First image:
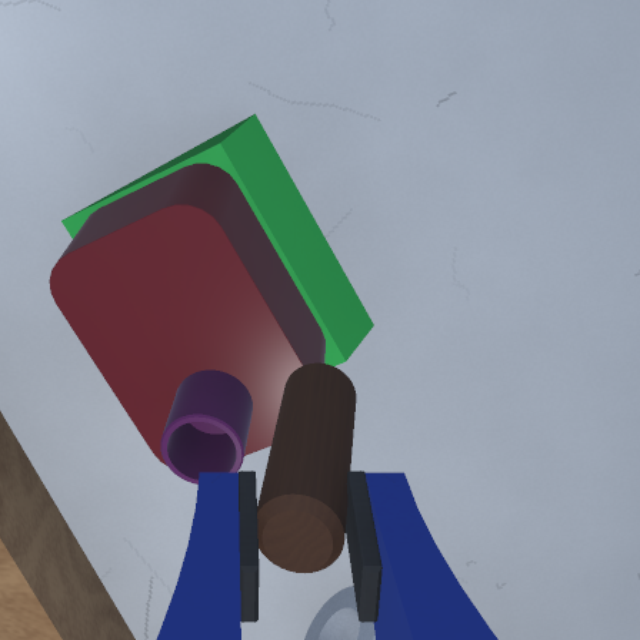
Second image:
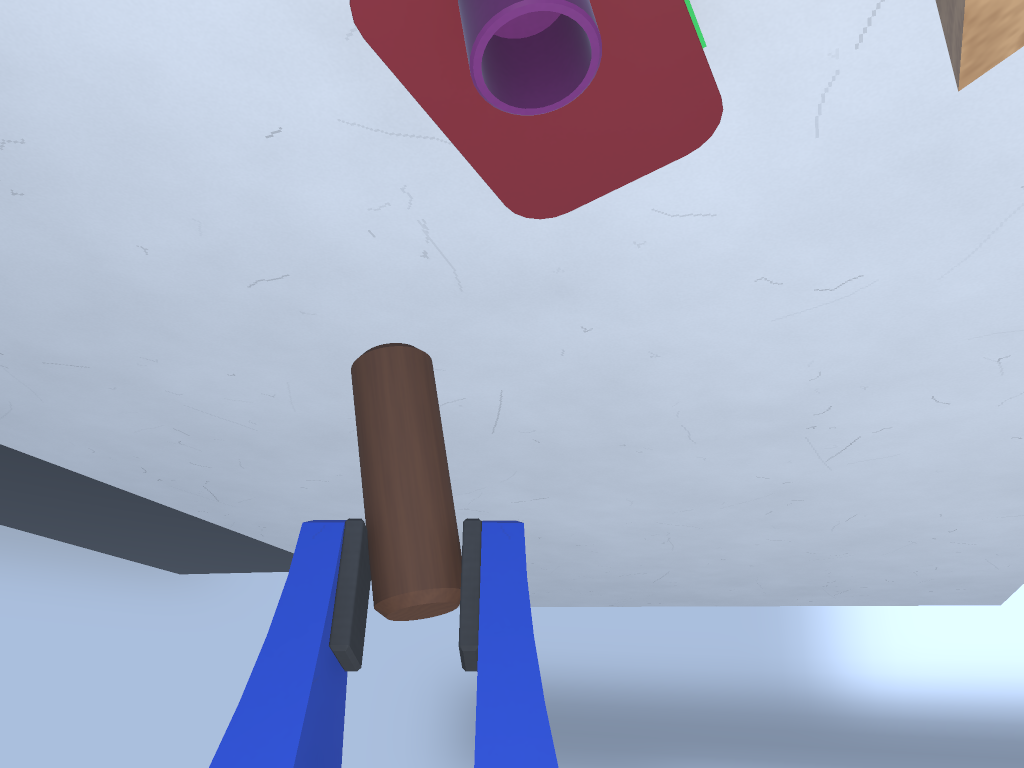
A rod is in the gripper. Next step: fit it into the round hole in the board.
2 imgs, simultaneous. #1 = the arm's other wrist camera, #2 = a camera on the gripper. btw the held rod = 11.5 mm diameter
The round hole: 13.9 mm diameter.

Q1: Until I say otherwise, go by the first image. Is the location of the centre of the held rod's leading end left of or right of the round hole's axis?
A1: Right

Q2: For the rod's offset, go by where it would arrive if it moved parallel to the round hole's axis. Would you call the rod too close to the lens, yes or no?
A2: Yes

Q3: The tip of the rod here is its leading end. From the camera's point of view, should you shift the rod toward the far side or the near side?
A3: The far side

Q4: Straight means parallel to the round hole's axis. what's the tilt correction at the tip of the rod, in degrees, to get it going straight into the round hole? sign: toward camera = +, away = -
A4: +3°

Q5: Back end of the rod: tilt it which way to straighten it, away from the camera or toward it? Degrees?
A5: Away from the camera, 3°

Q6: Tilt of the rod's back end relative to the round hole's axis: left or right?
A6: Left

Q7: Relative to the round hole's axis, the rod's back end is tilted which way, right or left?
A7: Left
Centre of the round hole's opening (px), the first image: (201, 451)
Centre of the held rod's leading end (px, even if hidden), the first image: (320, 391)
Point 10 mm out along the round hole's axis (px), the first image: (192, 486)
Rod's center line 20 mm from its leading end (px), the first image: (309, 465)
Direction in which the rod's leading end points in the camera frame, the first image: [0.18, -0.25, 0.95]
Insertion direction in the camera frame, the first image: [0.14, -0.31, 0.94]
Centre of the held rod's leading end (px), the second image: (390, 359)
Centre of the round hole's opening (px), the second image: (536, 62)
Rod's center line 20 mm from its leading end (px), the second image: (407, 490)
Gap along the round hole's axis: 21.3 mm
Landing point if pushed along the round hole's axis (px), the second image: (382, 245)
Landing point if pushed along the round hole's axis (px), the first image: (325, 323)

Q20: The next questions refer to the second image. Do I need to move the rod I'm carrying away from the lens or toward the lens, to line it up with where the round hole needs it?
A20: I need to move it toward the lens.
